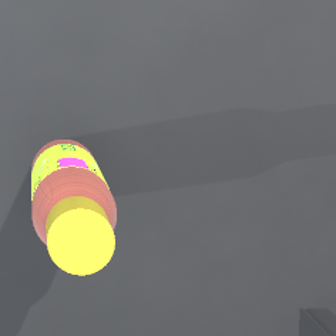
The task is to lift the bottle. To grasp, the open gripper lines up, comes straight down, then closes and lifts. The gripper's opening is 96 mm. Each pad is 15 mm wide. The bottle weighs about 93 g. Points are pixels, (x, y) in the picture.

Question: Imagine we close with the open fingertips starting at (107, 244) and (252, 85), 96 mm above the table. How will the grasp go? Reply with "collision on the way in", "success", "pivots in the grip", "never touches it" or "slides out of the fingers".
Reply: collision on the way in
